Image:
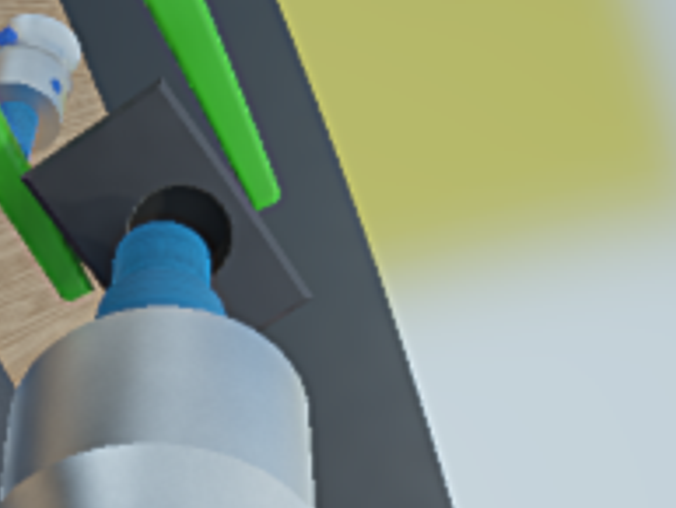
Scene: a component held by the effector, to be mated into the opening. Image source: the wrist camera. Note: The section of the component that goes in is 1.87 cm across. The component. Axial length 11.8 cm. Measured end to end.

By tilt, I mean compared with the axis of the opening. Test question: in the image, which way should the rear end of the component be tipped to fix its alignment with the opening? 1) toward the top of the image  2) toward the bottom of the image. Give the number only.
1
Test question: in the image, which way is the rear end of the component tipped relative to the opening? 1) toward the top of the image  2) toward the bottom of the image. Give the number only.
2
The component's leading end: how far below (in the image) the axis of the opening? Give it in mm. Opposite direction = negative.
3.6
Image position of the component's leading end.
(162, 260)
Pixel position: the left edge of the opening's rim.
(128, 236)
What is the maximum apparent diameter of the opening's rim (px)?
103 px
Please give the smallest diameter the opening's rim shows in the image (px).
99 px
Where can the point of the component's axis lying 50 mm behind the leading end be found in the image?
(158, 413)
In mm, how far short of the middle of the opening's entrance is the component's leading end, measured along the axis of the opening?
Hard to tell when looking along the axis: about 0 to 19 mm. A side view would help.
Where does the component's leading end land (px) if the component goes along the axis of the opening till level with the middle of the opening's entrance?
(162, 252)
